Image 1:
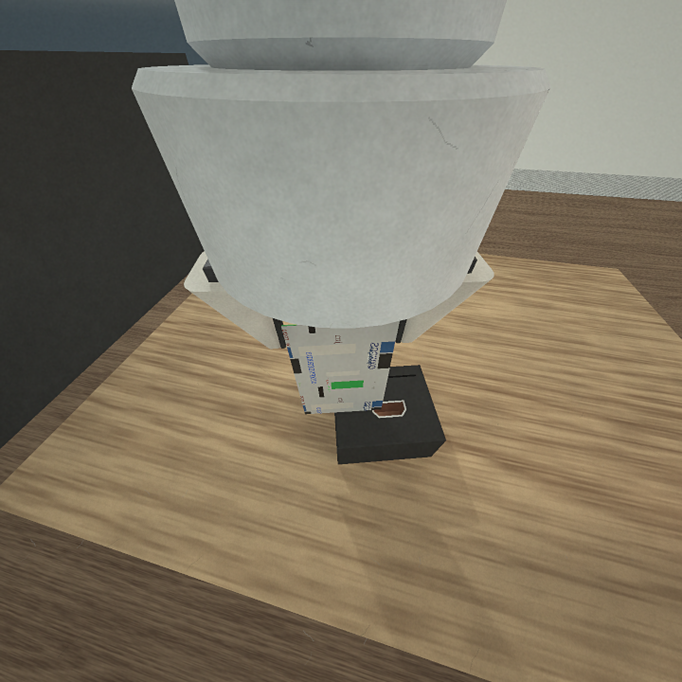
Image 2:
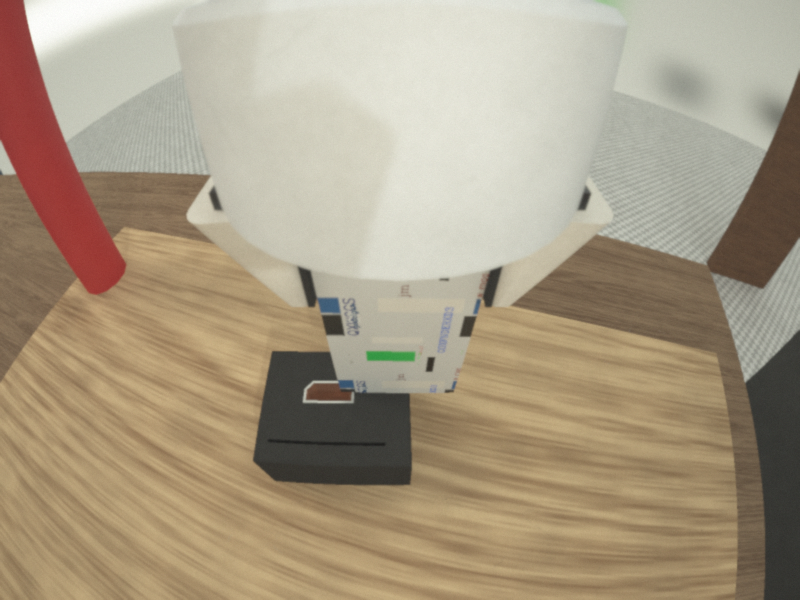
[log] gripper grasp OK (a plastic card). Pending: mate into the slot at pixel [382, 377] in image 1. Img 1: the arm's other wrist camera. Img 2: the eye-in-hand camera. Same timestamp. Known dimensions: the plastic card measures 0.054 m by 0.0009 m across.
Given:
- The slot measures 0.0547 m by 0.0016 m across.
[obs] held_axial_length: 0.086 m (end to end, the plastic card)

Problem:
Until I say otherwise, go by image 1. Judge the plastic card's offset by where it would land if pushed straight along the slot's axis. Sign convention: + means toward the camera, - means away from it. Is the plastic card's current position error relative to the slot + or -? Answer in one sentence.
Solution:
The error is +.
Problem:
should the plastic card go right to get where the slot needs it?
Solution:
yes
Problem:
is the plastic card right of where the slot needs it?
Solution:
no
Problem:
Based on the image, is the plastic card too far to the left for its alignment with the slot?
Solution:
Yes
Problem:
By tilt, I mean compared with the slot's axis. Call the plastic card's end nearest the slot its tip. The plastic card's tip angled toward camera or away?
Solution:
toward
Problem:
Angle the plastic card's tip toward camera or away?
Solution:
away
